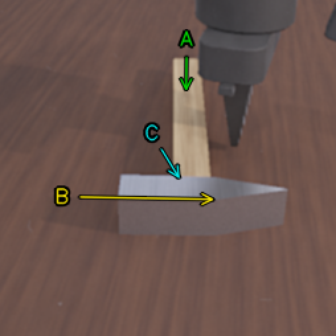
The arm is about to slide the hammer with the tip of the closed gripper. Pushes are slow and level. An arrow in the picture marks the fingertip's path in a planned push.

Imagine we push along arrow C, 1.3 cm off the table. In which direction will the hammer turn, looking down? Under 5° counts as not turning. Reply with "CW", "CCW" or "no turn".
CW
